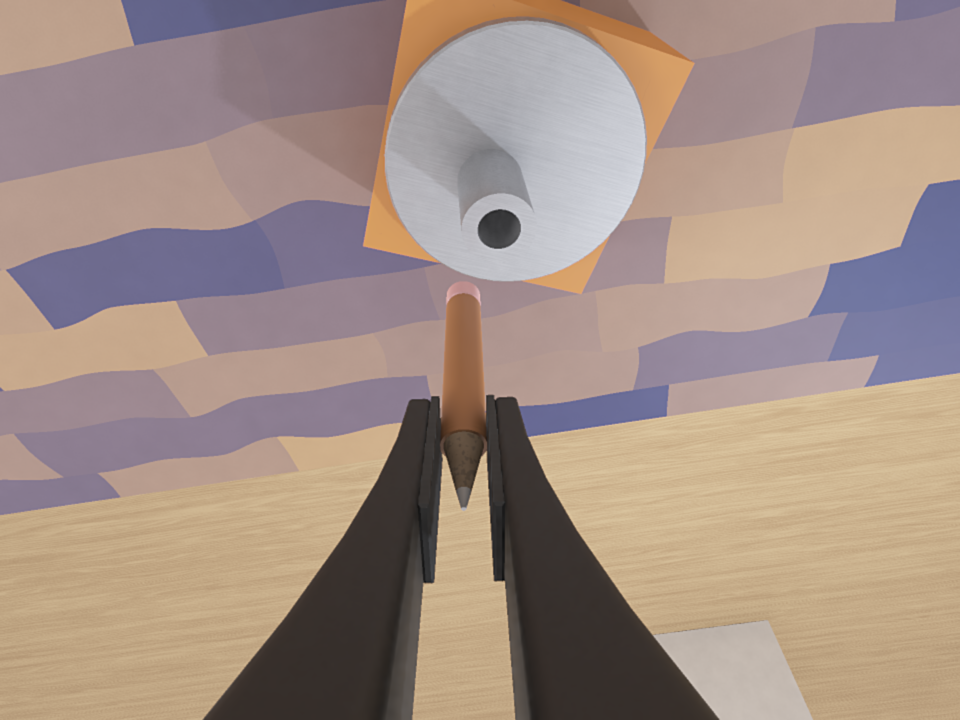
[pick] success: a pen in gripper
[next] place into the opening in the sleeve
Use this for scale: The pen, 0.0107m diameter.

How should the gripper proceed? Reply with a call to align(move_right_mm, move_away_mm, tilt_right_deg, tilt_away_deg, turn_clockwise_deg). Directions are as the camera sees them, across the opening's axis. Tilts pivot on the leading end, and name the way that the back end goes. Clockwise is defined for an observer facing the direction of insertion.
align(15.0, -5.5, 2, 5, 0)
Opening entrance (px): [499, 229]
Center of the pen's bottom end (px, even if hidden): [463, 294]
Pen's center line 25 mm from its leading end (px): [463, 337]
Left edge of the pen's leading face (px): [450, 295]
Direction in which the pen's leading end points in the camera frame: [-0.03, -0.60, 0.80]
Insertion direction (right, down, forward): [-0.07, -0.66, 0.75]
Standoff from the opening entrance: 29.1 mm
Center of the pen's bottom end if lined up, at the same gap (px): [507, 273]
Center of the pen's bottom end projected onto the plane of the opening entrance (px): [459, 249]
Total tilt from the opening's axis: 5.0°
